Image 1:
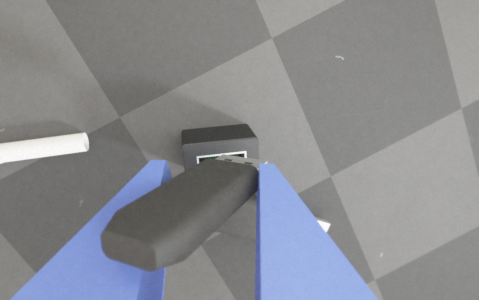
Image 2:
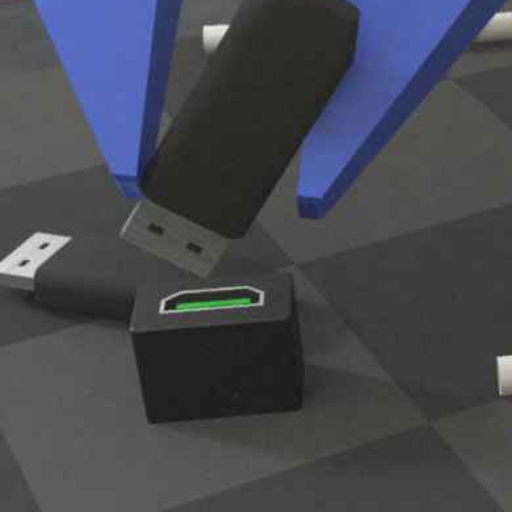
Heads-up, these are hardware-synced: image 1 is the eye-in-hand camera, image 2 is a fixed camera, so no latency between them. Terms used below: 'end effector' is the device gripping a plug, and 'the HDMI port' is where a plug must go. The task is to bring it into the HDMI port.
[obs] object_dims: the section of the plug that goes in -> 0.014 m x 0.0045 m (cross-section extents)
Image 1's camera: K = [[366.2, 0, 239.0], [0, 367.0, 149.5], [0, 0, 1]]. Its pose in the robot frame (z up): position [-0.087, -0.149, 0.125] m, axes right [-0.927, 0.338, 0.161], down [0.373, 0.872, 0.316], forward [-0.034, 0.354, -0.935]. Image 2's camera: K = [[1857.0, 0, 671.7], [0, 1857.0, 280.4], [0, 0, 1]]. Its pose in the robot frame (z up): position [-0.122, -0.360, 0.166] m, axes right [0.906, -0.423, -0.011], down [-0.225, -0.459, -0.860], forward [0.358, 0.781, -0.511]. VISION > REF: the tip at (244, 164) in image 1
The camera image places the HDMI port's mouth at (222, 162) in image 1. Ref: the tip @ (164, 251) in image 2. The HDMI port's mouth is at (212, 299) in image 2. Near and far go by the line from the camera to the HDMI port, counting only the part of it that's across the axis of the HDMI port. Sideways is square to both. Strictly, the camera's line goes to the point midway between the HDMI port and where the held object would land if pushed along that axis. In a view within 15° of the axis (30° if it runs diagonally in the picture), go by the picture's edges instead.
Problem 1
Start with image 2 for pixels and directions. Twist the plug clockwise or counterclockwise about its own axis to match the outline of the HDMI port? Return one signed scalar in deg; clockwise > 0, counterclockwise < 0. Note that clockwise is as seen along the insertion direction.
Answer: -3
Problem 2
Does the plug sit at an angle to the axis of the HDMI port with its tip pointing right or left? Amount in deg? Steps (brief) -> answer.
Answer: Tip at (164, 251)
30 mm back along its center line: (257, 99)
If it were straight, that would be at (133, 69)
The difference has a component of 117.8 px right
At about 7.17 px/mm, that's 117.8 / 7.17 = 16.4 mm
Its rear end leans asin(16.4 / 30) = 33° that way, so its tip points left
Answer: left, 33°
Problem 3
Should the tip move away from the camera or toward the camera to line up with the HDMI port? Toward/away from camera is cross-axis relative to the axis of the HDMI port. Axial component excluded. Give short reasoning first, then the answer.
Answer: Image 2: tip at (164, 251), HDMI port at (212, 299)
Image 1: tip at (244, 164), HDMI port at (222, 162)
Let g be the gap along the axis, d the offset away from image 2's camera, and s the offset to the right in image 2
s ≈ -5.8 mm
In image 2 it looks 8.1 mm out along the axis: 0.87 g + 0.5 d + 0.01 s = 8.1
In image 1 it looks 2.5 mm out along the axis: 0.37 g + 0.93 d - 0.07 s = 2.5
Solving: g = 10.5 mm, d = -1.9 mm
Answer: away
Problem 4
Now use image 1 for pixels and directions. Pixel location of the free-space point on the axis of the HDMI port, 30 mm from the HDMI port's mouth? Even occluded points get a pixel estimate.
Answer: (237, 206)
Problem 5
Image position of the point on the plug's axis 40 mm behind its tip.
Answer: (159, 227)
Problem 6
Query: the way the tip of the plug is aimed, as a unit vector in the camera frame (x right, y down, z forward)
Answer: [0.42, -0.27, 0.86]
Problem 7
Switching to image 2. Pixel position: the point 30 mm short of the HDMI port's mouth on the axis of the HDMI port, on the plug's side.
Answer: (184, 124)
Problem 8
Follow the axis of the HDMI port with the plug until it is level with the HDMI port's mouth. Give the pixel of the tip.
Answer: (175, 311)
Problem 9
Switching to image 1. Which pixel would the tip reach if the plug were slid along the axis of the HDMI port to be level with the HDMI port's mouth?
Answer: (238, 152)
